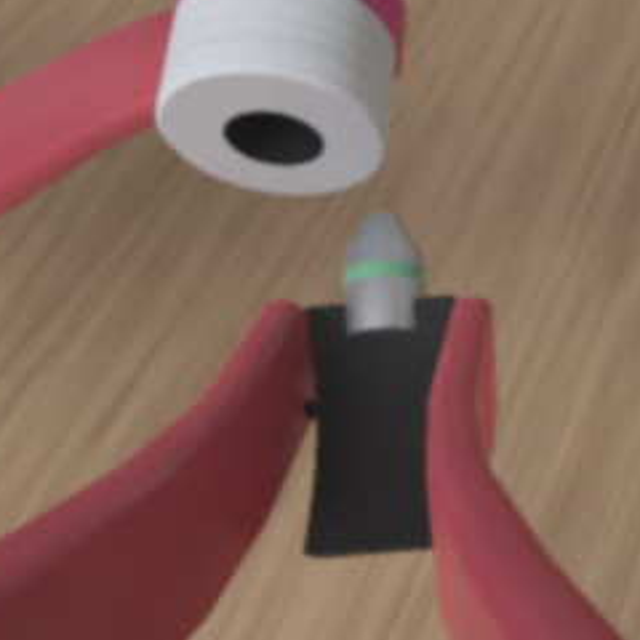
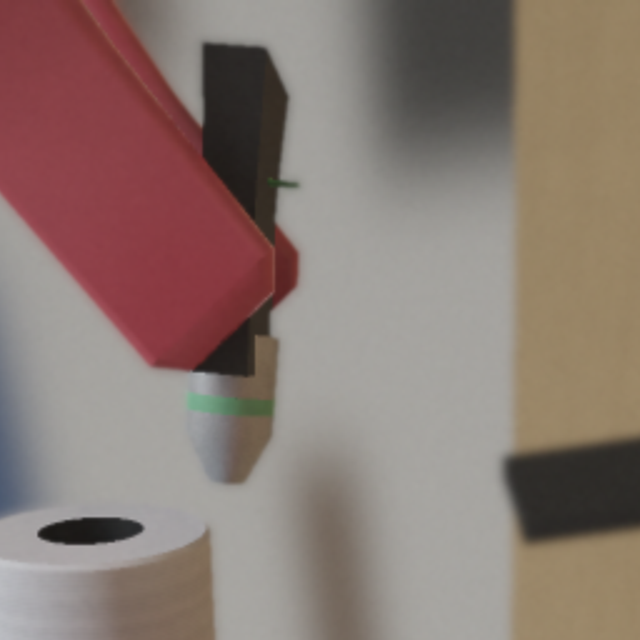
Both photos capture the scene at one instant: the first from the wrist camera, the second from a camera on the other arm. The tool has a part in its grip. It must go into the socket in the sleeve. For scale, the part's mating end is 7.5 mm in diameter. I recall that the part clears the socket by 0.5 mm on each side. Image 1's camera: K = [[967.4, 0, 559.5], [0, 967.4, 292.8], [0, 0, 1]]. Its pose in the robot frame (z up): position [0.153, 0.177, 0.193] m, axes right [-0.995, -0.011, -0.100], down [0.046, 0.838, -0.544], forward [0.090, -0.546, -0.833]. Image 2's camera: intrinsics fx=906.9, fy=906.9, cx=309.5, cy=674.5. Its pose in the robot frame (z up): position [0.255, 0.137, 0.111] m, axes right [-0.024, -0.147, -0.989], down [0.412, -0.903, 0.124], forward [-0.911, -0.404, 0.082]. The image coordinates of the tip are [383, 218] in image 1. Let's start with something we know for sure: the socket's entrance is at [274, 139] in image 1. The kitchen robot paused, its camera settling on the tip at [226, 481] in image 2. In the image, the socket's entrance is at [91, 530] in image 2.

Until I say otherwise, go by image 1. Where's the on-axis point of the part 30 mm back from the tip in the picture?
[389, 544]
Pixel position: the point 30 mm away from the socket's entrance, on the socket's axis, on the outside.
[225, 483]
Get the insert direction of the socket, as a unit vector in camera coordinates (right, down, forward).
[0.00, -0.91, 0.42]
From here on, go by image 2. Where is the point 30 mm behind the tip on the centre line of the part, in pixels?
[248, 78]
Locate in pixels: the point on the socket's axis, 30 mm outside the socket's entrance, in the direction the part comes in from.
[46, 94]
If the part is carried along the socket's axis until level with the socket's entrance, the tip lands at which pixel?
[227, 509]
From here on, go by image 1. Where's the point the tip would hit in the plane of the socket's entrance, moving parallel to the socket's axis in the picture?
[384, 195]
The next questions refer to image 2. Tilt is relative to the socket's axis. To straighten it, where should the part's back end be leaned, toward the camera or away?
It should be leaned toward the camera.
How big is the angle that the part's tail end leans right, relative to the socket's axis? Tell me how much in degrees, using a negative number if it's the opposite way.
6
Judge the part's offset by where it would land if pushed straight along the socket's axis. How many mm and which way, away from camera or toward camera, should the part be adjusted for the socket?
4.9 mm toward the camera.
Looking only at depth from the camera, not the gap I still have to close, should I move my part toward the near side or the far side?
Toward the near side.
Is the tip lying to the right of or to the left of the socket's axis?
Right
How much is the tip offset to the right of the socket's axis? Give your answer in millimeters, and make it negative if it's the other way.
11.5
